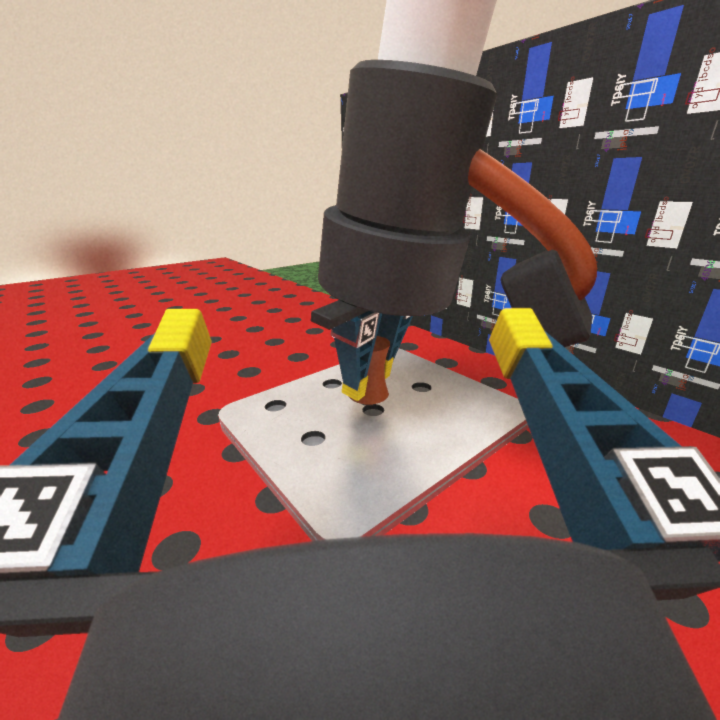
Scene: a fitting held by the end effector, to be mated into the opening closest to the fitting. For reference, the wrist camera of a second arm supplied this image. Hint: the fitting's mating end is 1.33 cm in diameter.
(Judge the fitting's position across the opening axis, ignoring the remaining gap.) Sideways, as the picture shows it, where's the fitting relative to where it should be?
Too far left
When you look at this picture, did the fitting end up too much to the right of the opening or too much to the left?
left
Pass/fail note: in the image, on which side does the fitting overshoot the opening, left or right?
Left
